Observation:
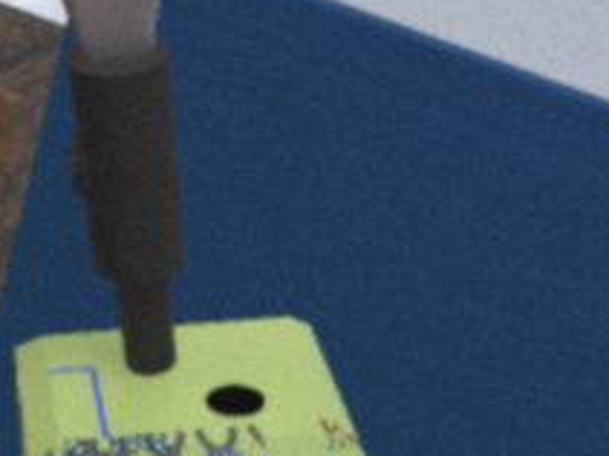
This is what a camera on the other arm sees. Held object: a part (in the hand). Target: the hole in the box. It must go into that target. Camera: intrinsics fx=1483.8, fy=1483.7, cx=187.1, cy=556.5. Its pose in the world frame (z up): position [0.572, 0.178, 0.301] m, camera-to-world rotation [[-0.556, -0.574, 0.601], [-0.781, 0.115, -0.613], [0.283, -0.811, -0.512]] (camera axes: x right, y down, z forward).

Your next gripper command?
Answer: Swing the part's rear end 4° to the right and 3° away from the viewer, pivoting on its tip. Shift the part 6.3 mm to the right and 4.8 mm toward the viewer. Then slide it straight in.
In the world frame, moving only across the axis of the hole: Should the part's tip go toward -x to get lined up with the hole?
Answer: Yes
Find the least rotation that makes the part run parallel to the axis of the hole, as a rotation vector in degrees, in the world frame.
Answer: [5, 0, 0]
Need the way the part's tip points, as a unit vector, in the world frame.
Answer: [-0.06, -0.39, -0.92]
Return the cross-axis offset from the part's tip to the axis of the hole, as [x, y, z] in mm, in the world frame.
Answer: [-7.5, -2.3, 1.2]
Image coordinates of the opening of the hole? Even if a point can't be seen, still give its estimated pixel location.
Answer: x=235, y=400
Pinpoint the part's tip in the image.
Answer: x=151, y=361
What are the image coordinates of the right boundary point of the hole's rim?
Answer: x=266, y=400
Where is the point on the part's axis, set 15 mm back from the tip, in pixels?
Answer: x=131, y=181
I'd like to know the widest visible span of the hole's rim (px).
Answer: 61
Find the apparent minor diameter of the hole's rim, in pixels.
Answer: 33
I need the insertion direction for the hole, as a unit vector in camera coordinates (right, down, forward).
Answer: [0.00, 0.78, 0.63]
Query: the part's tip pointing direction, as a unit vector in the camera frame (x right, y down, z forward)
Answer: [0.07, 0.74, 0.67]
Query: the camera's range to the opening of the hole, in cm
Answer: 10.9 cm
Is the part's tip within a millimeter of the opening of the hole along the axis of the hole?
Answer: Yes
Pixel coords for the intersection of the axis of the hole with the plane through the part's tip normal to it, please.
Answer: x=235, y=396
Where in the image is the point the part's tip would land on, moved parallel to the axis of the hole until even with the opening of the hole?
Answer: x=151, y=365
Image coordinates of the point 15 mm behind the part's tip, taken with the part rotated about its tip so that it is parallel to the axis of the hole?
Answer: x=148, y=175
